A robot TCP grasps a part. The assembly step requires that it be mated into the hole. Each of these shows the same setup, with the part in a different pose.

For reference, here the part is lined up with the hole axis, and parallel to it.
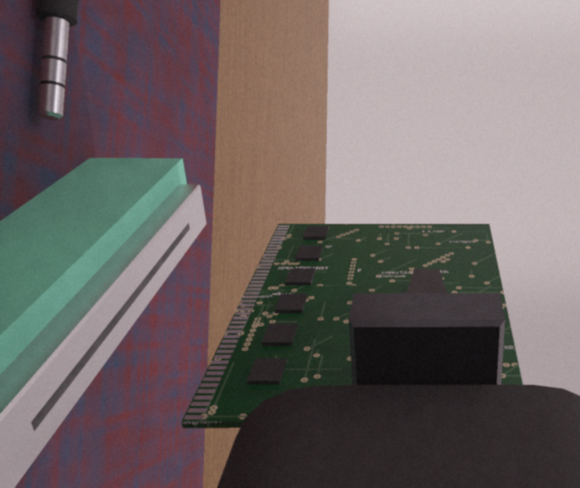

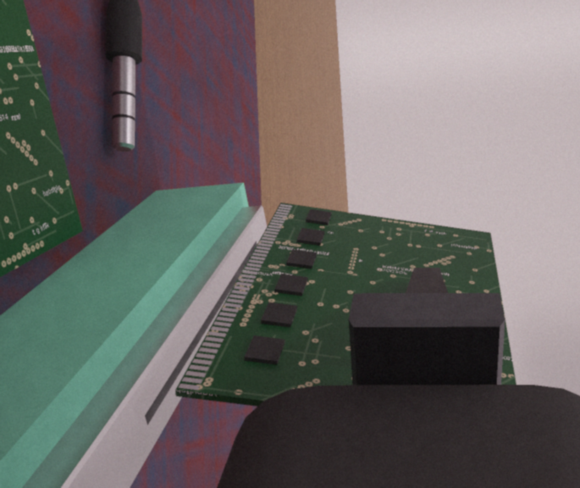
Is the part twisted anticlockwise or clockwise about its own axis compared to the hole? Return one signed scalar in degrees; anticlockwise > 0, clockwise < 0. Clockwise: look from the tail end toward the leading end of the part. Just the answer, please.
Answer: 4

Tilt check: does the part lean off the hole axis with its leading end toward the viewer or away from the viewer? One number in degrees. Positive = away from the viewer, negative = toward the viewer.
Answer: -5

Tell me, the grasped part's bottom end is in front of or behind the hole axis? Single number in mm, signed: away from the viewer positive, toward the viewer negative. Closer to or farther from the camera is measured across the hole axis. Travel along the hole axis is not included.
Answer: -8.1

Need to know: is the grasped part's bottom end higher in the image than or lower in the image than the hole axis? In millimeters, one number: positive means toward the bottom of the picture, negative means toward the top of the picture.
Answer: -8.4

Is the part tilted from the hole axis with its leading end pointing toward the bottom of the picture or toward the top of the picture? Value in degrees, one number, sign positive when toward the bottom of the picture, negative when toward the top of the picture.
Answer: -13
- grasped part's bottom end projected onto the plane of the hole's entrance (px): (201, 278)

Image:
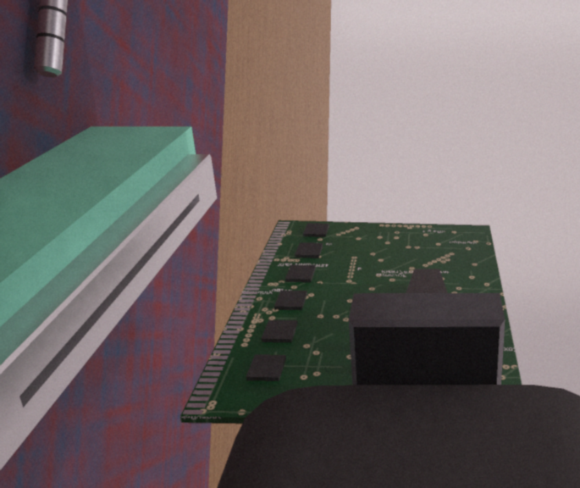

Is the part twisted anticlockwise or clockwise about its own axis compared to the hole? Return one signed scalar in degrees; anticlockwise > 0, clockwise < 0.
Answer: 1

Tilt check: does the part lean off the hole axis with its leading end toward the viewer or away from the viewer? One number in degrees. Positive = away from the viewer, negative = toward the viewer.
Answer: -1

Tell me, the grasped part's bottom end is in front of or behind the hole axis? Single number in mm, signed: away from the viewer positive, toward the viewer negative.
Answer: 18.3

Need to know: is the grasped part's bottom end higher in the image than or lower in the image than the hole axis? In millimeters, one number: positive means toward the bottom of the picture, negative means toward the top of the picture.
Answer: 6.2

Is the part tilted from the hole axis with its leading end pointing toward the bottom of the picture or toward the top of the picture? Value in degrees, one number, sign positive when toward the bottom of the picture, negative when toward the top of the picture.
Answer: -1
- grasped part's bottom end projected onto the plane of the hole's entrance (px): (165, 296)

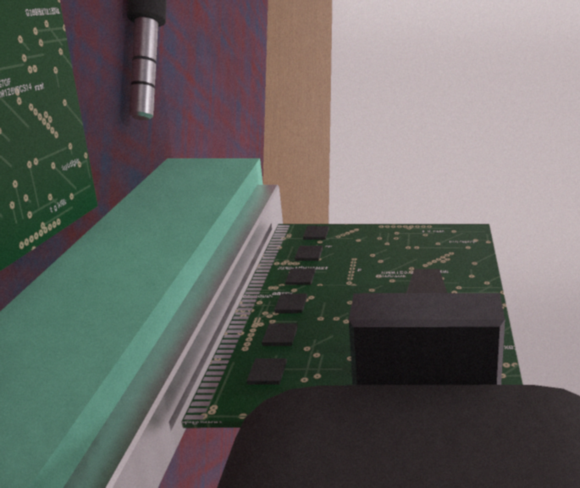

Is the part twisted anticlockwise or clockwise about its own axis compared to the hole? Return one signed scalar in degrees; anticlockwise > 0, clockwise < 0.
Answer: 0

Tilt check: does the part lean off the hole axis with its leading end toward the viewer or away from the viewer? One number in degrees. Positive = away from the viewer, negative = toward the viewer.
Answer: 0

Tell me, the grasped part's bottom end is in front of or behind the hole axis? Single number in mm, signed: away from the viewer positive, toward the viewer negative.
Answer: -0.1

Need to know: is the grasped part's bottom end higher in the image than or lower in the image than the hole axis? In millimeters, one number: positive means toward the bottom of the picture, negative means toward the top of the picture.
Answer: -0.1

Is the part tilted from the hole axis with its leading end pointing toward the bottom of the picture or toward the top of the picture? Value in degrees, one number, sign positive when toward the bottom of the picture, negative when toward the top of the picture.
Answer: 0
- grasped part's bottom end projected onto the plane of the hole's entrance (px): (233, 300)
